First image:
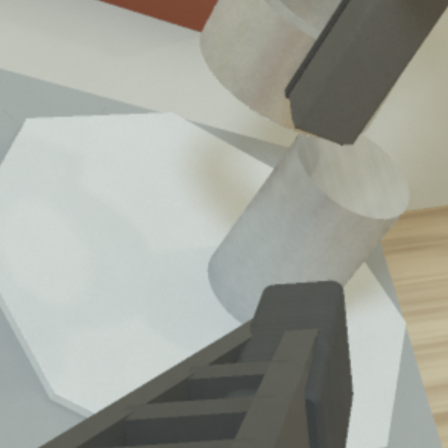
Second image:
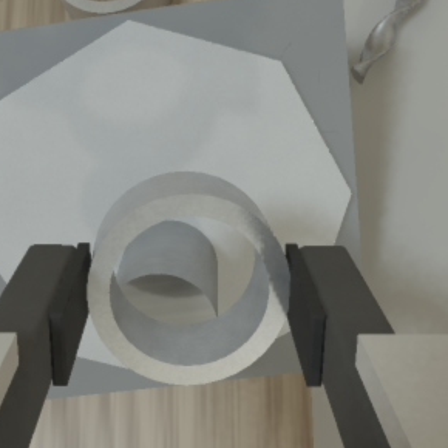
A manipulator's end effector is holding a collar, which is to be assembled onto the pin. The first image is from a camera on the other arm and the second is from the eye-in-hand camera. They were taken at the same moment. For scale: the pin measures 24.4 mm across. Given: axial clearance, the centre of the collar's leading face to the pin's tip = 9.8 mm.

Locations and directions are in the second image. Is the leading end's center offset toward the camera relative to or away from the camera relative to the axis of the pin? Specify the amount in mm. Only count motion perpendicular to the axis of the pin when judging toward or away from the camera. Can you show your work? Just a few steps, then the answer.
The second image: leading end at (184, 259), pin at (160, 327)
The first image: leading end at (287, 77), pin at (353, 169)
Let g be the gap along the axis, d the offset away from the second image's camera, and s the offset to the right in the second image
s ≈ 2.9 mm
In the second image it looks -13.4 mm out along the axis: 0.45 g + 0.9 d - 0.02 s = -13.4
In the first image it looks 6.0 mm out along the axis: 0.84 g + 0.19 d + 0.51 s = 6.0
Solving: g = 9.8 mm, d = -19.7 mm
Answer: 19.7 mm toward
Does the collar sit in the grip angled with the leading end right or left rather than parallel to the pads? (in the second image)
left
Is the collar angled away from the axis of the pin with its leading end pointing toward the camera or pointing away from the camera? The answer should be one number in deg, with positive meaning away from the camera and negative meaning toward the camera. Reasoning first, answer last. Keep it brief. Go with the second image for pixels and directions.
If it were straight, the collar would be seen about 21° from end-on
It's seen about 19° from end-on
Its rear end leans 21 - 19 = 2° toward the camera, so its leading end points away from the camera
Answer: 2
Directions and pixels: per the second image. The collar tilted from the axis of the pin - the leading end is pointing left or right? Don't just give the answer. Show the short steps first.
Leading end at (184, 259)
10 mm back along its center line: (187, 277)
If it were straight, that would be at (181, 279)
The difference has a component of 5.0 px right
At about 5.6 px/mm, that's 5.0 / 5.6 = 0.9 mm
Its rear end leans asin(0.9 / 10) = 5° that way, so its leading end points left
Answer: left
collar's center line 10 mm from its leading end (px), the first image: (311, 34)
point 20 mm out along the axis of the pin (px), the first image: (410, 94)
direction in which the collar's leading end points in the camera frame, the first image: [-0.48, 0.75, 0.46]
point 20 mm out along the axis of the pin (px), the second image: (152, 374)
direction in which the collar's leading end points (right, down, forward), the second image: [-0.06, -0.31, 0.95]
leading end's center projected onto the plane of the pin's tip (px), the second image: (186, 242)
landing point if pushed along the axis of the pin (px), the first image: (261, 115)
